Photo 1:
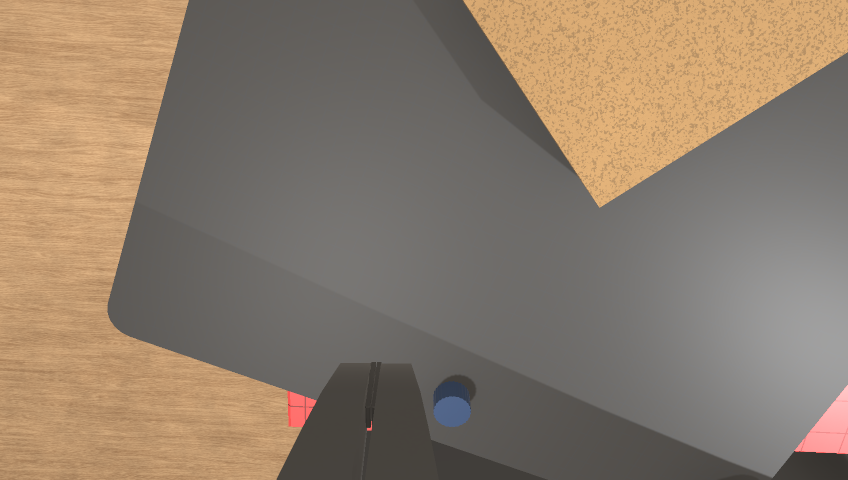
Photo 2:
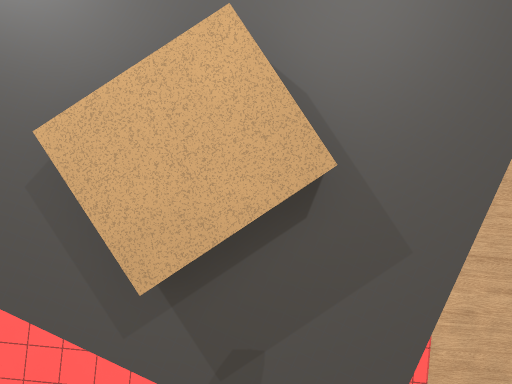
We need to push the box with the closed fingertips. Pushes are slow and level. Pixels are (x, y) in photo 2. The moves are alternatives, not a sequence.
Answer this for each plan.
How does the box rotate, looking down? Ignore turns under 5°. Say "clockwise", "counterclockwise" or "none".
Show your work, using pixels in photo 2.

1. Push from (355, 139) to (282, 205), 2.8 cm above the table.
Center of mass: (190, 152)
Looking along the push, its line passes 6.7 cm left of the center of mass.
Pushing on the left turns it clockwise.
Answer: clockwise

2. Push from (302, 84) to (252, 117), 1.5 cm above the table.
Center of mass: (190, 152)
Looking along the push, its line passes 0.2 cm left of the center of mass.
That leaves almost no lever to turn it.
Answer: none

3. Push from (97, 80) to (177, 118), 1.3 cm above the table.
Center of mass: (190, 152)
Looking along the push, its line passes 1.8 cm left of the center of mass.
Pushing on the left turns it clockwise.
Answer: clockwise

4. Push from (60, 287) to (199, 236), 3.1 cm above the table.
Center of mass: (190, 152)
Looking along the push, its line passes 5.5 cm right of the center of mass.
Pushing on the right turns it counterclockwise.
Answer: counterclockwise

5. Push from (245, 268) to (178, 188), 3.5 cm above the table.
Center of mass: (190, 152)
Looking along the push, its line passes 2.0 cm left of the center of mass.
Pushing on the left turns it clockwise.
Answer: clockwise
